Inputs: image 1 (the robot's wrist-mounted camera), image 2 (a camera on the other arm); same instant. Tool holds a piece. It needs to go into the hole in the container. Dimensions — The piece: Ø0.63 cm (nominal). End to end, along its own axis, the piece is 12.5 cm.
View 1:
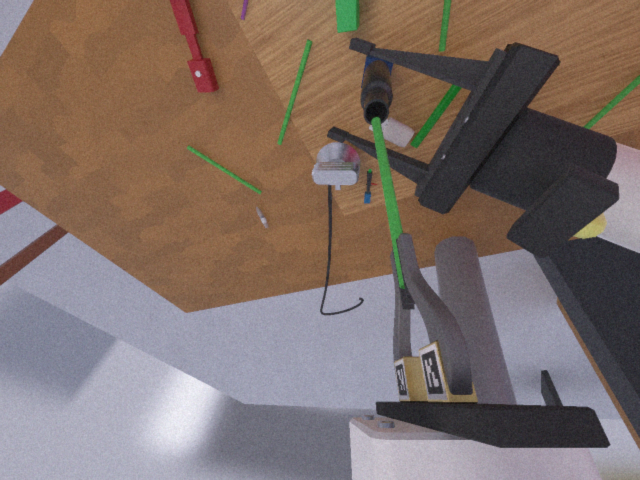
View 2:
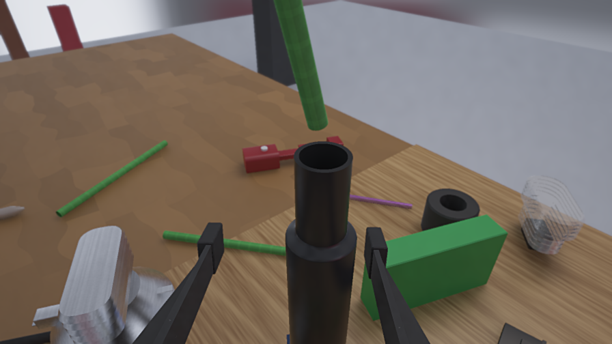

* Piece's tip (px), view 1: (375, 121)
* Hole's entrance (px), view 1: (376, 112)
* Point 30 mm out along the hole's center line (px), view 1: (375, 128)
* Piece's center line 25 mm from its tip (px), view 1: (380, 144)
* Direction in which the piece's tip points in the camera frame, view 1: [0.00, -0.85, 0.53]
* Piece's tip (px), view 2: (317, 123)
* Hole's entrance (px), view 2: (323, 155)
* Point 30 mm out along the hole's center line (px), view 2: (326, 61)
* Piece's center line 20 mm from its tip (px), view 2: (303, 64)
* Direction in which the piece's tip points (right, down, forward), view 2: [0.21, 0.68, 0.71]
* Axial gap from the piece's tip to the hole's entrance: 11.6 mm
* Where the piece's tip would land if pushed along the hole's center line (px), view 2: (317, 156)
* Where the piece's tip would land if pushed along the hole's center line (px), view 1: (375, 115)
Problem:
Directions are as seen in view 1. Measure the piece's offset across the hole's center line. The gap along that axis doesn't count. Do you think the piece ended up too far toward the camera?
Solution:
No
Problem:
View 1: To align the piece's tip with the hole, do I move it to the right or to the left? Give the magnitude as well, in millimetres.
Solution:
0.0 mm
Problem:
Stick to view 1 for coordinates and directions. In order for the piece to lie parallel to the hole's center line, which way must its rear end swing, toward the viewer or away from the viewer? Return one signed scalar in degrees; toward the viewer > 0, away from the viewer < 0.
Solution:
15
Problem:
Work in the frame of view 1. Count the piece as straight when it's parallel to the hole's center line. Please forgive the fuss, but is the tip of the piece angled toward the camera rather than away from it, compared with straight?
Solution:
Yes
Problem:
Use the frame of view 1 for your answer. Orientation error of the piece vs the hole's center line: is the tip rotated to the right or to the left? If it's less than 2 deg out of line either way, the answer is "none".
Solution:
Left
